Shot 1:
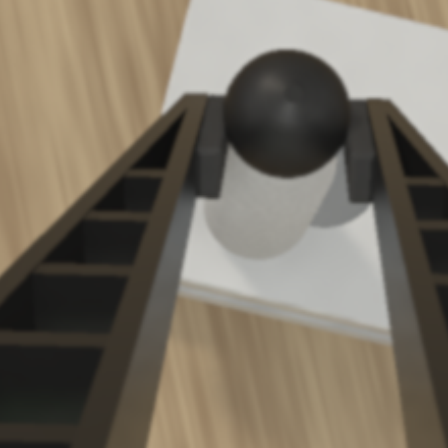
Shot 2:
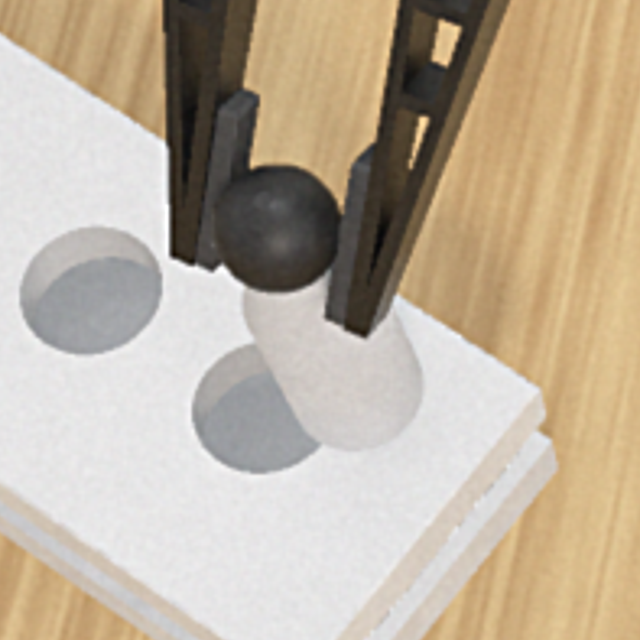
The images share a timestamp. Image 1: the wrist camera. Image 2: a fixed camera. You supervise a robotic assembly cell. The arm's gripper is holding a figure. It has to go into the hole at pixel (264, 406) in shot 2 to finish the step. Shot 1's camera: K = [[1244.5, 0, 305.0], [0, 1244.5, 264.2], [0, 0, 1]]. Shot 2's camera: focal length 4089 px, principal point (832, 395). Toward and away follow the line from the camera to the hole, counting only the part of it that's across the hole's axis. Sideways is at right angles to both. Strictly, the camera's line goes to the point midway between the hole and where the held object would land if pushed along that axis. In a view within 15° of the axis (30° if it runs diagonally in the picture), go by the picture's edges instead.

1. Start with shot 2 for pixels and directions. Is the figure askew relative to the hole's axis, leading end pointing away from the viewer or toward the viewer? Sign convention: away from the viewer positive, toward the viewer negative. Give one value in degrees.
0
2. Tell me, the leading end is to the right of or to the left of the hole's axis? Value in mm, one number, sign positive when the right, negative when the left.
10
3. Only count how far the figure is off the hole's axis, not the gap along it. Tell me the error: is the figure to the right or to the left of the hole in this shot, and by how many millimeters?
To the right, 10 millimeters
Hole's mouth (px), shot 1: (323, 169)
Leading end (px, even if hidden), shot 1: (257, 207)
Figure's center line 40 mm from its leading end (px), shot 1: (285, 118)
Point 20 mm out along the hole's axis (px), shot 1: (337, 135)
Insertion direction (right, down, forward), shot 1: [-0.06, 0.13, 0.99]
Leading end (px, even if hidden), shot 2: (359, 391)
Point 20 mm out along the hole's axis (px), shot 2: (234, 327)
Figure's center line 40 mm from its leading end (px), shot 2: (280, 235)
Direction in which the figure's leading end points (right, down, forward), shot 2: [0.09, 0.39, 0.92]
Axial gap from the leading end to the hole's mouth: 1 mm
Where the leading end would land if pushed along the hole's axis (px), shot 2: (359, 393)
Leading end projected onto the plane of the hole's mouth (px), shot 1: (257, 207)
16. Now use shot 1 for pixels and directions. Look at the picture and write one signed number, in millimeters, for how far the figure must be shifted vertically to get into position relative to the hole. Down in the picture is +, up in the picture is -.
-5 mm
